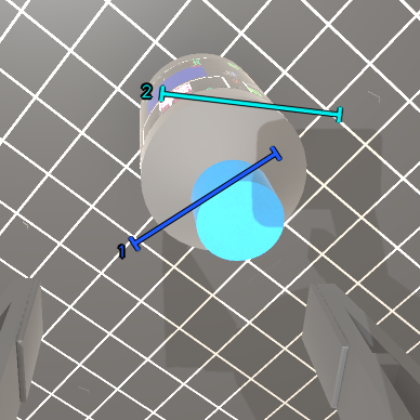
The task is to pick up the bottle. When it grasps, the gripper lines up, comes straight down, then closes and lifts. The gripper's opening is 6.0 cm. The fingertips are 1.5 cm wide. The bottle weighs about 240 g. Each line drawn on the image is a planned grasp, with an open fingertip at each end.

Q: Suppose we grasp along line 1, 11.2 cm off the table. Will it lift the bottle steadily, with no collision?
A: Yes.
